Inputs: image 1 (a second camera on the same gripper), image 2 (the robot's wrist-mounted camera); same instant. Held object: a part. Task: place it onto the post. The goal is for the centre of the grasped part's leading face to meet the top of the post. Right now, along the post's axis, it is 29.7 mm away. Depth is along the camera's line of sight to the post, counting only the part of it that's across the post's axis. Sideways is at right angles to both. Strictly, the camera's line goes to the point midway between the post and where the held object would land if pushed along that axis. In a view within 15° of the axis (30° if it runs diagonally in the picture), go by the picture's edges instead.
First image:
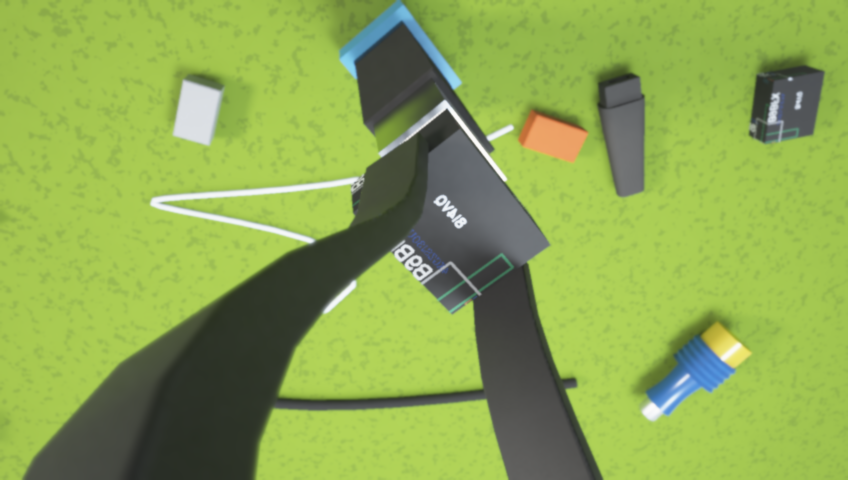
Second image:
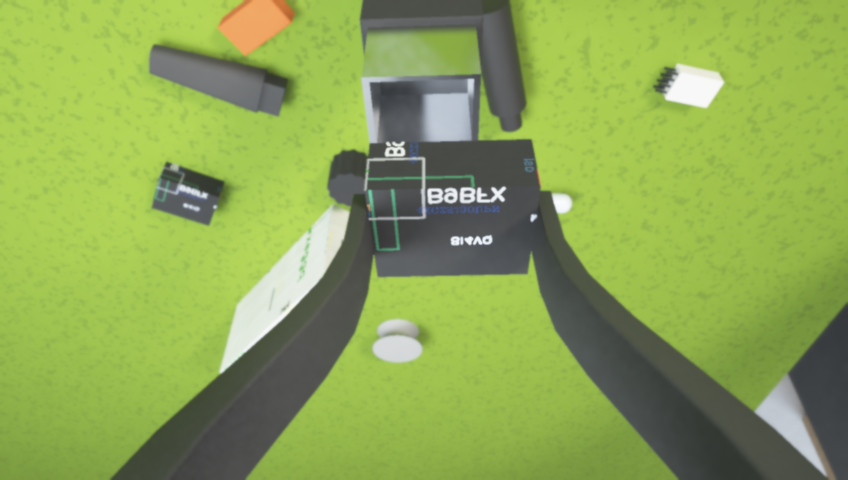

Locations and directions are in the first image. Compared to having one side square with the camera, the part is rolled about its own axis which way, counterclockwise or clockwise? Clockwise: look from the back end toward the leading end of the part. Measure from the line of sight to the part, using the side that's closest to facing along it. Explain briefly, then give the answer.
Across its leading end, its midline runs from (398, 234) to (491, 164)
Square to the camera, that would run from (389, 221) to (499, 178)
So it's rolled about 17° counterclockwise
Answer: counterclockwise
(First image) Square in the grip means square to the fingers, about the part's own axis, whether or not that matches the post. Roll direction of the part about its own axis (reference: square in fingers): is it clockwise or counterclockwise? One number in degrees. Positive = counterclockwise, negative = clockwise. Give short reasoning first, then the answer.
Across its leading end, its midline runs from (398, 234) to (491, 164)
Square in the fingers, that would run from (398, 234) to (491, 164)
So it's rolled about 0°
Answer: 0
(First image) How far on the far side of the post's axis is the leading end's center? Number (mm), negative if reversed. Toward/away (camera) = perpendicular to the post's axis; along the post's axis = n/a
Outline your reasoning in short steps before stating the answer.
The first image: leading end at (444, 200), post at (444, 166)
The second image: leading end at (450, 187), post at (422, 113)
Let g be the gap along the axis, d the offset away from the first image's camera, and s the offset to the right in the first image
s ≈ -3.2 mm
In the first image it looks 6.7 mm out along the axis: 0.4 g + 0.92 d + 0.02 s = 6.7
In the second image it looks 15.9 mm out along the axis: 0.58 g - 0.19 d + 0.79 s = 15.9
Solving: g = 29.9 mm, d = -5.7 mm
Answer: -5.7
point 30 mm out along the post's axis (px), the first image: (465, 215)
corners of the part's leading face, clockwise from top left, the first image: (350, 183), (447, 106), (531, 214), (441, 279)
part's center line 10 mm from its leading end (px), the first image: (451, 219)
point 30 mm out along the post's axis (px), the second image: (422, 194)
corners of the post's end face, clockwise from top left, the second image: (361, 77), (481, 73), (478, 146), (370, 149)
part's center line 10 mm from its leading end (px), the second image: (451, 220)
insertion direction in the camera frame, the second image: [0.00, -0.74, 0.67]
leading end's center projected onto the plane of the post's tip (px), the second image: (447, 107)
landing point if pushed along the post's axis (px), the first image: (425, 153)
